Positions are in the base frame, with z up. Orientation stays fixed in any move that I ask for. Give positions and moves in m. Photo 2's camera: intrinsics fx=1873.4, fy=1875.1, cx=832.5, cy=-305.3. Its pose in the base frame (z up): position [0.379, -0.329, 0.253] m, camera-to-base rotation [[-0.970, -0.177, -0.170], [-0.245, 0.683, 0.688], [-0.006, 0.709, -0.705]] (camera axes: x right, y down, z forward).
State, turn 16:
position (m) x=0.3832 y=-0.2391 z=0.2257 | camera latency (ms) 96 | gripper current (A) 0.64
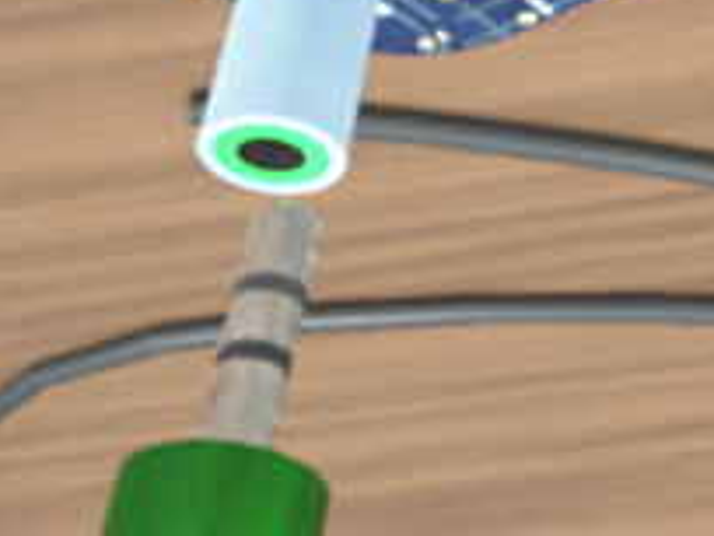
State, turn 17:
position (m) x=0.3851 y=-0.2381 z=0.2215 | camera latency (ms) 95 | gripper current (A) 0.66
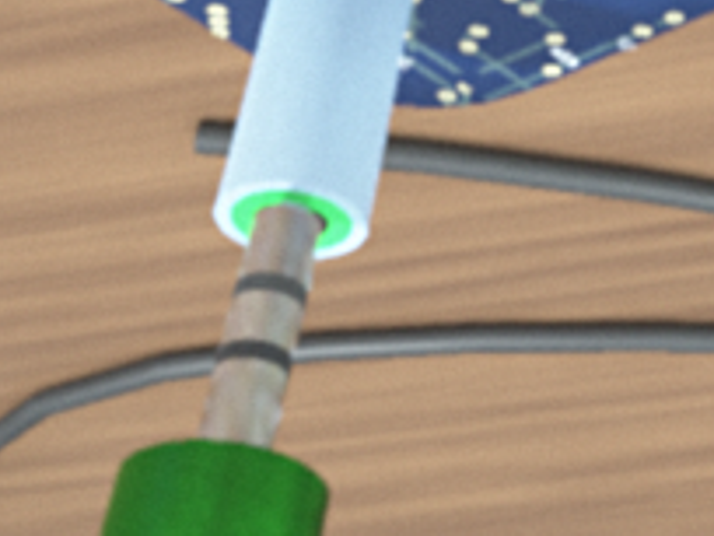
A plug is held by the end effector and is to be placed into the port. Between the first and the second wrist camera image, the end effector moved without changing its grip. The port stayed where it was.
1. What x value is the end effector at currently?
0.3851 m
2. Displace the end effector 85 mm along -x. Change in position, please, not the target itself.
x=-0.0850 y=0.0000 z=0.0000
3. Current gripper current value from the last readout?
0.66 A
